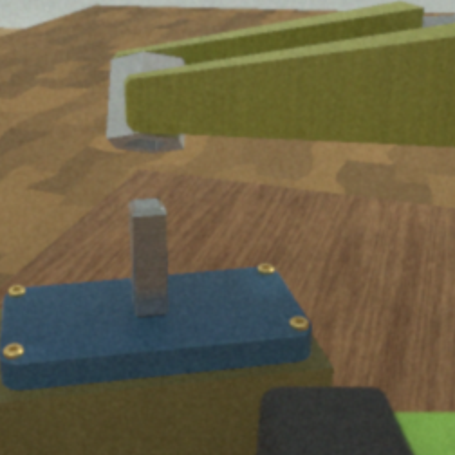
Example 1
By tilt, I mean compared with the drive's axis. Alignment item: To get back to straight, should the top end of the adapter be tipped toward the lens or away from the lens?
The top end should be tipped 32° toward the lens.

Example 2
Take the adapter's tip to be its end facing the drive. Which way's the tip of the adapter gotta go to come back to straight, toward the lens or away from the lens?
Away

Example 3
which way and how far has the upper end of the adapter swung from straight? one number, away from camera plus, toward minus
+32°

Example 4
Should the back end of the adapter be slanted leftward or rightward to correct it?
It should be slanted leftward.

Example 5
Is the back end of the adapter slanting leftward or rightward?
It slants rightward.
